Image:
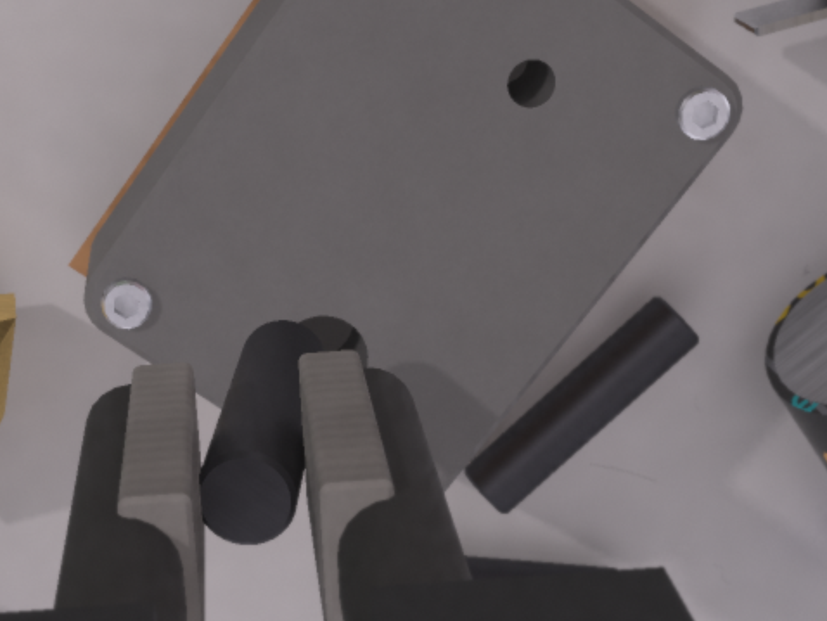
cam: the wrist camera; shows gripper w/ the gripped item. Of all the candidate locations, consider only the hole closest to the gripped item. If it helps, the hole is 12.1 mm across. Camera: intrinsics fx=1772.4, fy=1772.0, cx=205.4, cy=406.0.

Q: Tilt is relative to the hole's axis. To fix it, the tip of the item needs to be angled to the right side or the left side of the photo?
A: It needs to be angled to the left side.
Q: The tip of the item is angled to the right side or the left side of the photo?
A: It is angled to the right side.
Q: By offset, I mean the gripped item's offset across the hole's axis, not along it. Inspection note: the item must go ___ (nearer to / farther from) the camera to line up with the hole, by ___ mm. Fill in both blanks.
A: Farther from, 8.6 mm
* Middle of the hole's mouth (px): x=322, y=359
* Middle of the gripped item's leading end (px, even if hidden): x=284, y=359
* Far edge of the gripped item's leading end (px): x=292, y=393
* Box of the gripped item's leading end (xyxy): [246, 323, 321, 394]
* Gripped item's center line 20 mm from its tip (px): x=267, y=420
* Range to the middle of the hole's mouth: 23.2 cm
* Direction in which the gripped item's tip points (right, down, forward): [0.13, -0.36, 0.92]
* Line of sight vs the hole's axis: 19 deg
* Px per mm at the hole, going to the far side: 7.2
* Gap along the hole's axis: 21.2 mm
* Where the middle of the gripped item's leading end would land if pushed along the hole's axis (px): x=273, y=306
